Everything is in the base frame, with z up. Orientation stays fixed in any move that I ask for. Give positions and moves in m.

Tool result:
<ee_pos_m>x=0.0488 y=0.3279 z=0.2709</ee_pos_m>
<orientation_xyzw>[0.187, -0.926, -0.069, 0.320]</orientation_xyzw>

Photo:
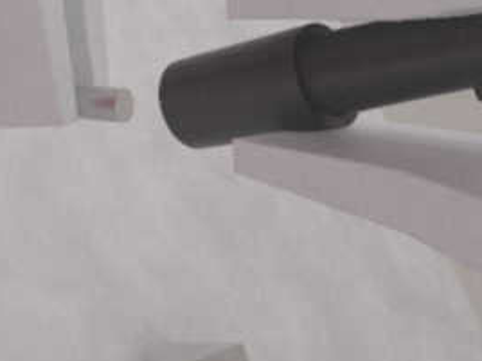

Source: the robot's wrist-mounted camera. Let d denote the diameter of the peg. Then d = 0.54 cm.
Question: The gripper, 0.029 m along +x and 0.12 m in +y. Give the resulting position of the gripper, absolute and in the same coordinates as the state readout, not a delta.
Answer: x=0.0778 y=0.4479 z=0.2709
